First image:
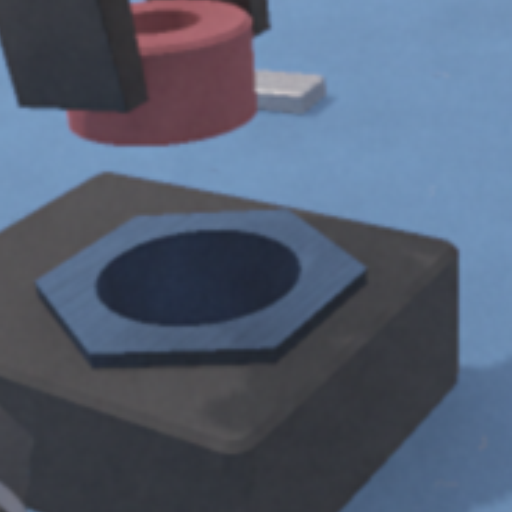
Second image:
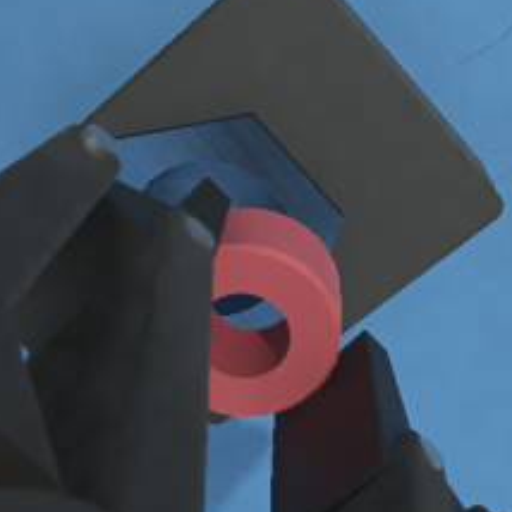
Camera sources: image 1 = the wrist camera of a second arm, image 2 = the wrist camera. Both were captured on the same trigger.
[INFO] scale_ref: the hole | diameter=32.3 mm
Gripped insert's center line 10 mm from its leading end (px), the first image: (156, 51)

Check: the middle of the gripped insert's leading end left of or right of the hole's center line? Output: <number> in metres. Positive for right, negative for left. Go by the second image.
+0.0097

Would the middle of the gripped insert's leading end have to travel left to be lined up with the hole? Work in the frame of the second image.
Yes
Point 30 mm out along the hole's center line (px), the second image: (181, 311)
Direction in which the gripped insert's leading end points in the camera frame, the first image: [0.12, 0.87, 0.47]
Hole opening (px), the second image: (209, 240)
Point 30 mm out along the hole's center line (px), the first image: (175, 92)
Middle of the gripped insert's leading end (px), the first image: (162, 113)
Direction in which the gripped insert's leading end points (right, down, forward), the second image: [0.04, -0.33, 0.94]

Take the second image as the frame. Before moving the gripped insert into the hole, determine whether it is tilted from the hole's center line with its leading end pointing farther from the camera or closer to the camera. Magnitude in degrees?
Closer, 2 degrees
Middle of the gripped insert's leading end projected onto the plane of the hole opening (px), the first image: (179, 248)
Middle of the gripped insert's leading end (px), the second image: (250, 290)
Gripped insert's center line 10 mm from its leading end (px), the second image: (245, 320)
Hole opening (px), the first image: (197, 274)
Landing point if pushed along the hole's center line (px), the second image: (262, 238)

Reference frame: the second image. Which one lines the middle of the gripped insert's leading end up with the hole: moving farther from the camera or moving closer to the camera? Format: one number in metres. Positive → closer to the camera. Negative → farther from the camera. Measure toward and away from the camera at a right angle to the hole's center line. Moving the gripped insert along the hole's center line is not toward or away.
-0.0036
